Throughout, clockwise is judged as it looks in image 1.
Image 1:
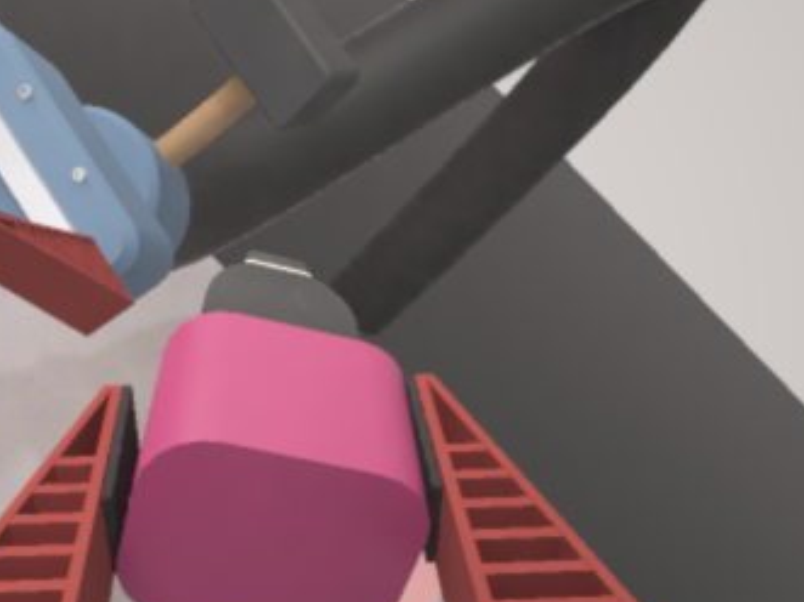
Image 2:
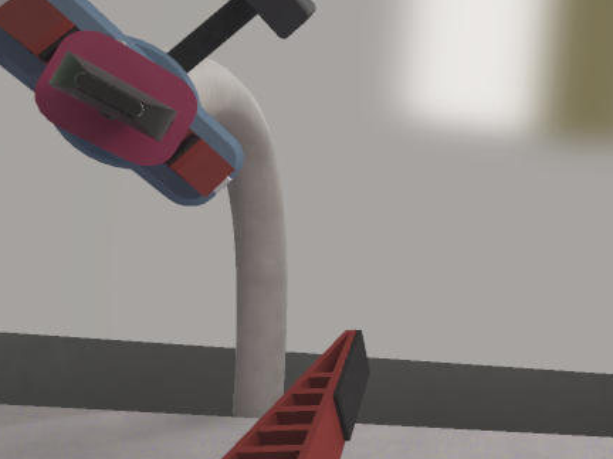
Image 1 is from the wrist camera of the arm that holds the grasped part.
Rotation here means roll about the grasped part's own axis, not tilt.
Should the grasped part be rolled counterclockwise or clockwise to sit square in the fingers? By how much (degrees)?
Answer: Counterclockwise, 16°
